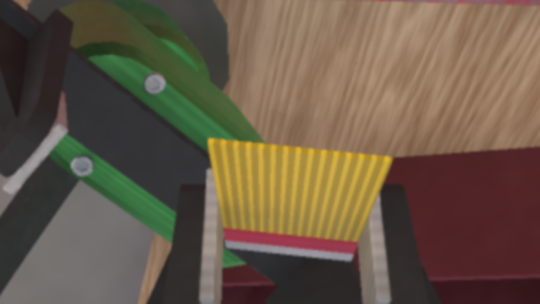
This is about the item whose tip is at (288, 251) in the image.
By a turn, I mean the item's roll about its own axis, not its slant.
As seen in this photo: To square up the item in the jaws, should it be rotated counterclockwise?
yes

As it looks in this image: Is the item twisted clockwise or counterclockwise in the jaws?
clockwise

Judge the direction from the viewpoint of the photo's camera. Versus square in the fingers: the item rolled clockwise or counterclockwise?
clockwise

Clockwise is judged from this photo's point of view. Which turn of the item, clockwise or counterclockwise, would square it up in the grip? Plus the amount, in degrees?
counterclockwise, 6°
